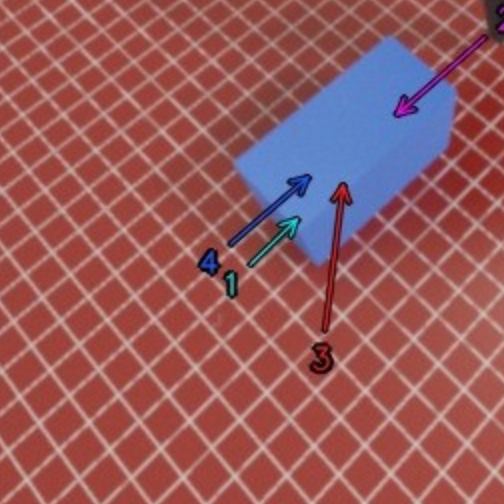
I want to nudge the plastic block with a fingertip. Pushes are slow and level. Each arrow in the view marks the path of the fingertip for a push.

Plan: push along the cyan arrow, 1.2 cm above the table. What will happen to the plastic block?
It slides along with almost no turn.
